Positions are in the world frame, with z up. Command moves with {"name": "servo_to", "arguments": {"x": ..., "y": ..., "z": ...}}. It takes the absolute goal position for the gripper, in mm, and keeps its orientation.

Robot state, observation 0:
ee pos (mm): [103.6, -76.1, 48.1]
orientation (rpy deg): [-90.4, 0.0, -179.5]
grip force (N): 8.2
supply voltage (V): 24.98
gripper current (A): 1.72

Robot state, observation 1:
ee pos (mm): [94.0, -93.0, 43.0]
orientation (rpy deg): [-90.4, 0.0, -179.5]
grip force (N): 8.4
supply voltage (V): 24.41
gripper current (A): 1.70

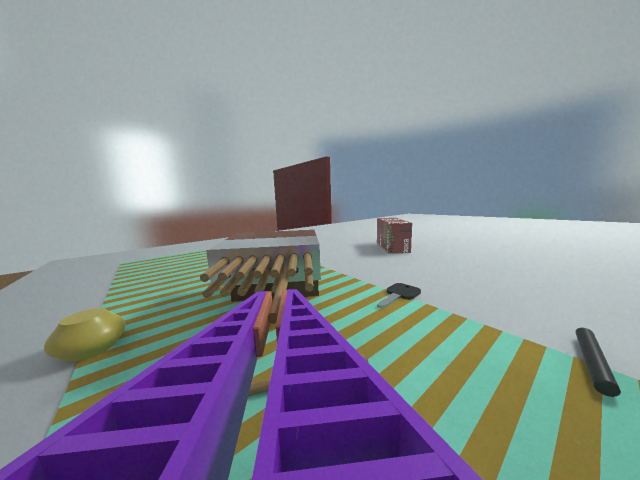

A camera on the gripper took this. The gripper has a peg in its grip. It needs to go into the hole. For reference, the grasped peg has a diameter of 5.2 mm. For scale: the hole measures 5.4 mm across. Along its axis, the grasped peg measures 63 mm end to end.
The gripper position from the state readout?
[94.0, -93.0, 43.0]
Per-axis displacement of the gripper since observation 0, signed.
[-9.6, -16.9, -5.1]
